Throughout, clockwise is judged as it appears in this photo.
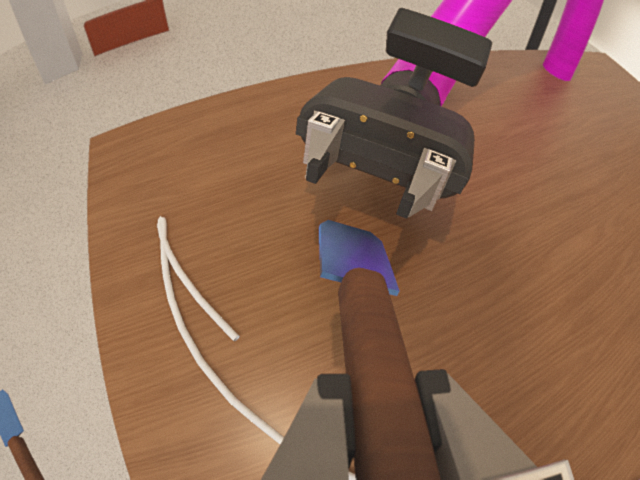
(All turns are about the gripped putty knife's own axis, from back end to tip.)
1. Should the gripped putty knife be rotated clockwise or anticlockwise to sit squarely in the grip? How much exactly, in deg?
Anticlockwise, 16 degrees
